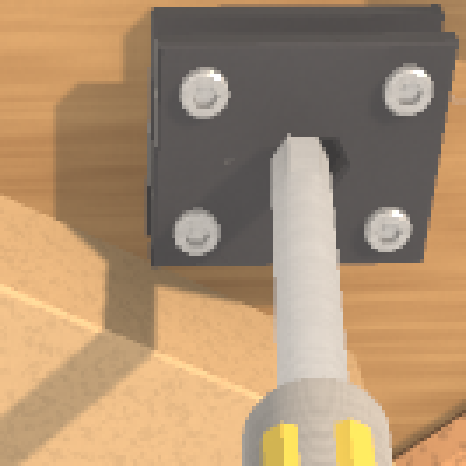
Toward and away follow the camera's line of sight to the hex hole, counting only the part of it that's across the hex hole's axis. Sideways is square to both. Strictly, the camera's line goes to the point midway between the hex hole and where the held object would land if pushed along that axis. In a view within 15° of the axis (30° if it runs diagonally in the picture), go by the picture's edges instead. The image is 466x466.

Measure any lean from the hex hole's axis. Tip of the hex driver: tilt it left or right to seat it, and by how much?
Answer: Left by 6°

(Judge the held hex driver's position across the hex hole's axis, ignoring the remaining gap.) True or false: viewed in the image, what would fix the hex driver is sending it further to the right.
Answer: True

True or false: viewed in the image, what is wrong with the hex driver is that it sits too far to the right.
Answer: False

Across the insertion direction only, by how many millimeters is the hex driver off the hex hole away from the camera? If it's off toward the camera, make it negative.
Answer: -3 mm

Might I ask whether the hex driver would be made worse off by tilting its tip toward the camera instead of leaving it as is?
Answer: No

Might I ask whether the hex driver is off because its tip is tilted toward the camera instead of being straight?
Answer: No

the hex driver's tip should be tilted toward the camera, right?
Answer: yes
